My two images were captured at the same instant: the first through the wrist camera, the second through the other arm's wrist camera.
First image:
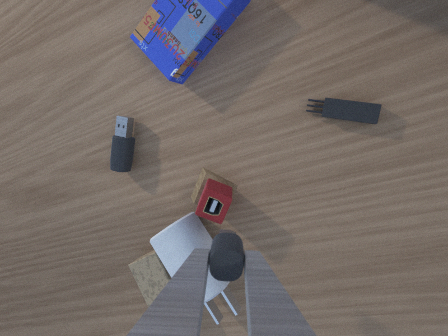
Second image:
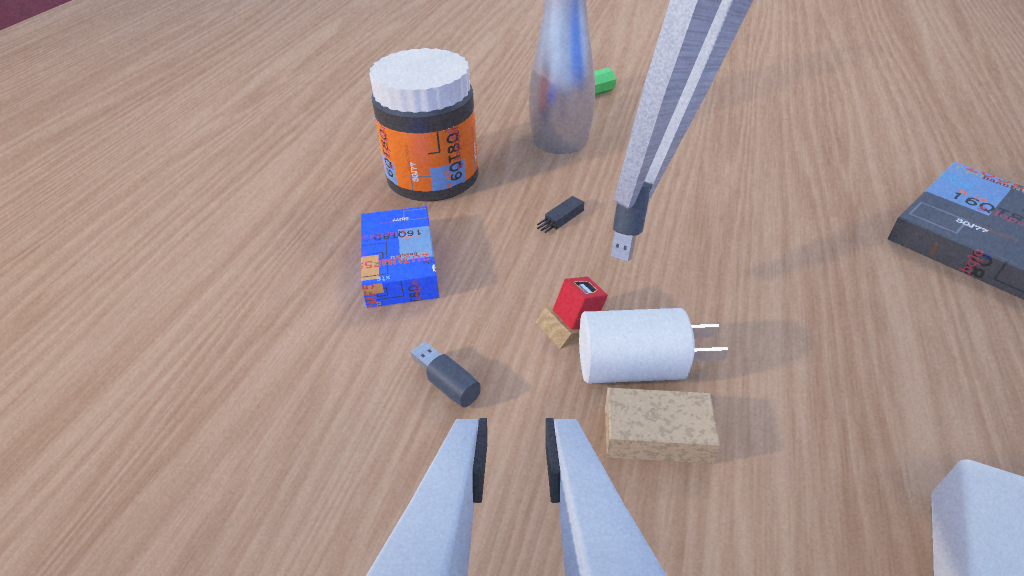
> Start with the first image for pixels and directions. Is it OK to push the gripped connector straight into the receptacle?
Not yet. Swing the gripped connector's back end 13° away from the viewer, pivoting on its tip. Twist it 20° clockwise, as seen from its back end. Shift the gripped connector 8.1 mm to the left and 6.8 mm toward the viewer. Then slide it straight in.
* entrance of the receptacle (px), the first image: (213, 207)
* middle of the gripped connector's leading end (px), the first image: (227, 238)
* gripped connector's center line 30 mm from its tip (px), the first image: (226, 263)
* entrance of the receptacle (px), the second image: (586, 286)
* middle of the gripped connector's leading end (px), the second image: (622, 257)
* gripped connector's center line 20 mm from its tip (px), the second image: (630, 212)
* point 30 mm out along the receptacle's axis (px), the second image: (611, 227)
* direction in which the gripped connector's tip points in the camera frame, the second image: [-0.10, 0.91, 0.41]
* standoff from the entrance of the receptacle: 17.4 mm
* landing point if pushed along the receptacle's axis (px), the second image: (608, 290)
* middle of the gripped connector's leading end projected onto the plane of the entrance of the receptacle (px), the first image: (228, 221)
